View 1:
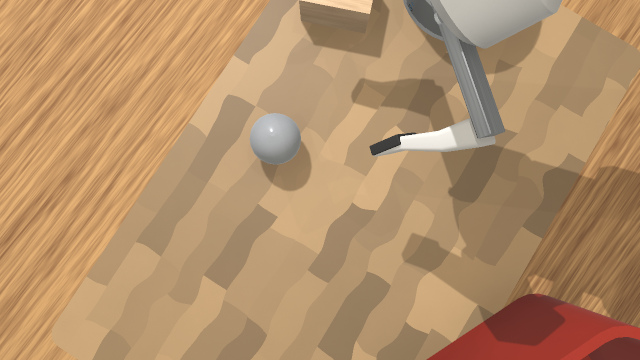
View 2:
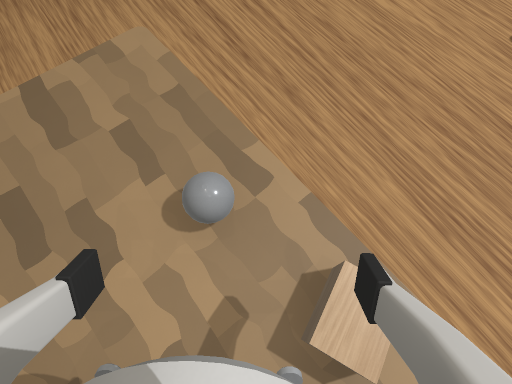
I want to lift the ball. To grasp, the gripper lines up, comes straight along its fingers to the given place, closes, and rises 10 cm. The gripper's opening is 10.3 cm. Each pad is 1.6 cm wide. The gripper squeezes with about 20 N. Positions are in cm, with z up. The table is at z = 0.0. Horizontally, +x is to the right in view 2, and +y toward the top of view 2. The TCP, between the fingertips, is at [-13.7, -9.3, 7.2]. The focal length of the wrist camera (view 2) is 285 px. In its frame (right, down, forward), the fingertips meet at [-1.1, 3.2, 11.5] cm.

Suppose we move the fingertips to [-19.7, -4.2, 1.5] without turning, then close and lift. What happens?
A finger hits the ball on the way in.

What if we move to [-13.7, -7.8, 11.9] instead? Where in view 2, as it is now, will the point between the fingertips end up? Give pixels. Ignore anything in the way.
[218, 189]

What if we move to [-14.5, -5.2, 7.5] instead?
[213, 175]

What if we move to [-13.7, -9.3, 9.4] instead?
[224, 260]

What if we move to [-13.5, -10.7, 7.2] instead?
[233, 306]

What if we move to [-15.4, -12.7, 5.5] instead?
[186, 359]

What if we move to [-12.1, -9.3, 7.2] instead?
[269, 270]

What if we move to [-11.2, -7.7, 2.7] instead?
[280, 253]
